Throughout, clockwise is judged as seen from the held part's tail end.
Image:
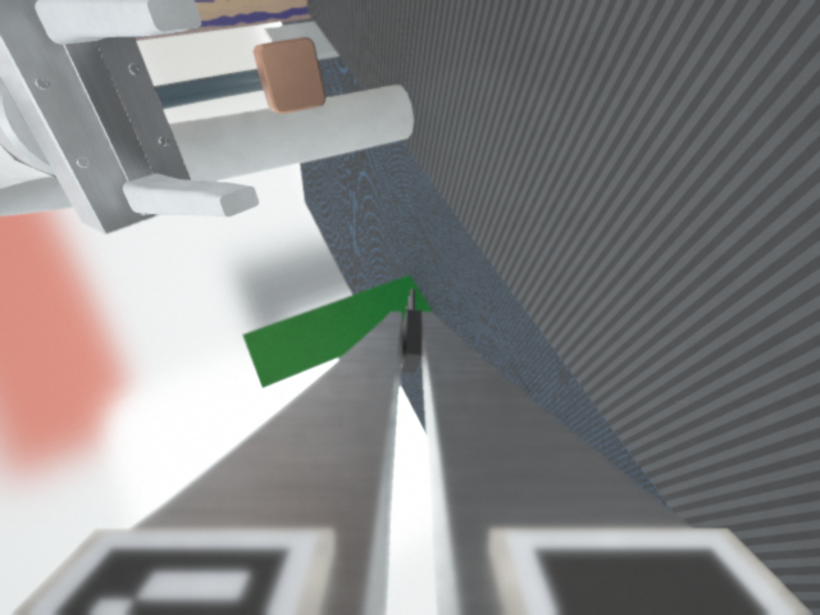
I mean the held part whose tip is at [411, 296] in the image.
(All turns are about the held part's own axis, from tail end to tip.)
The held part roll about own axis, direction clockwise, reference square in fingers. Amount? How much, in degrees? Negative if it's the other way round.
10
